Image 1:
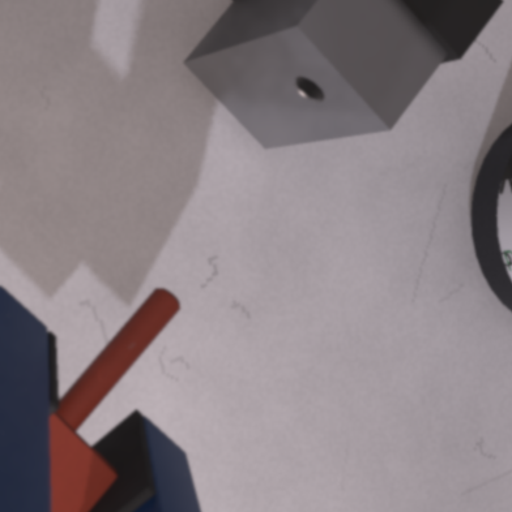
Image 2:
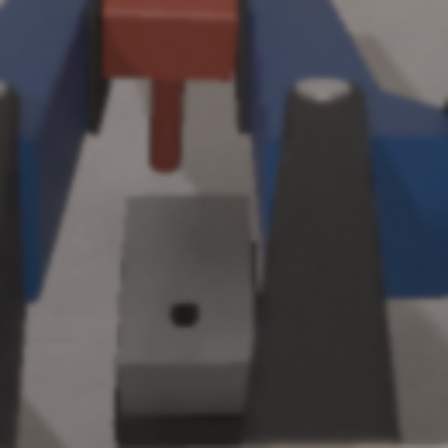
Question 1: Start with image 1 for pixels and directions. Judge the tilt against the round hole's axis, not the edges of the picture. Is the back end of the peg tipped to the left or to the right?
left
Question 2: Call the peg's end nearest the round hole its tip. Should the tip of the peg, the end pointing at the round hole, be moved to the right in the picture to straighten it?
No
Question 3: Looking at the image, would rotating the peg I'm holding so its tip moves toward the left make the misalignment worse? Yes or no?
No
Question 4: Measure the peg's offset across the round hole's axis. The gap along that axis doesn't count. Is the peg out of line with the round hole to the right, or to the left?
right
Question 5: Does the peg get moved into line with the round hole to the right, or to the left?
left
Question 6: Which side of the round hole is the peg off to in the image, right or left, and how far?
Right, 2.6 mm
